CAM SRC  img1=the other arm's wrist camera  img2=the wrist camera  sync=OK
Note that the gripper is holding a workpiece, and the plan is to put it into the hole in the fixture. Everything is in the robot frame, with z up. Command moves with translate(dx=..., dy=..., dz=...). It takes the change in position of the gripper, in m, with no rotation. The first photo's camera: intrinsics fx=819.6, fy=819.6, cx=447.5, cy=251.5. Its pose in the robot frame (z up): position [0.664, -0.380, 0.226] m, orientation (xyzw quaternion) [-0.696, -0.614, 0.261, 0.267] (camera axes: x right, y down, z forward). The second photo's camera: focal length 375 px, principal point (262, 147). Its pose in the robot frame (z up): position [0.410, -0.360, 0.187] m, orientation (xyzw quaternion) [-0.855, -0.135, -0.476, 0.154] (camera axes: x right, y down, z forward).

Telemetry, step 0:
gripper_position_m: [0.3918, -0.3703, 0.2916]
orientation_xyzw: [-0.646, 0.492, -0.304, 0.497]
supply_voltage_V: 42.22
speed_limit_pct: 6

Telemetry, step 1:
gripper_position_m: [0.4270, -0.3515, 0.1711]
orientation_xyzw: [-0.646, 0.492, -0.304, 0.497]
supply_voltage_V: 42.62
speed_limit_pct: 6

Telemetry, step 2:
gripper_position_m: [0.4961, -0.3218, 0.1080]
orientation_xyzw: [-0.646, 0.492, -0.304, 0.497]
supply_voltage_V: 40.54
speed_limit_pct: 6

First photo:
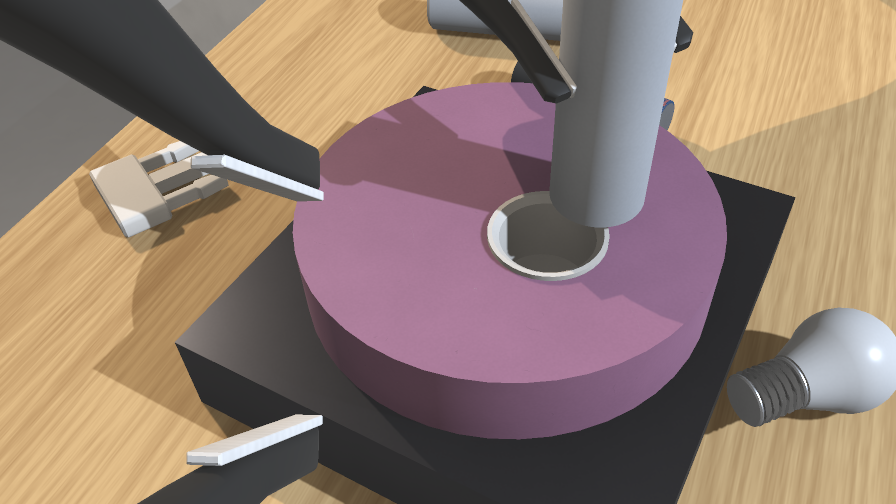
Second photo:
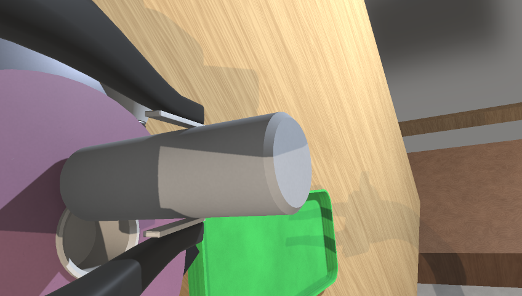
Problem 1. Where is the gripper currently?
[0.4961, -0.3218, 0.1080]
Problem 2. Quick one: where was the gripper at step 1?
[0.4270, -0.3515, 0.1711]
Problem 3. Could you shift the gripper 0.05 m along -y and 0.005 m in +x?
translate(dx=0.0050, dy=-0.0500, dz=0.0000)
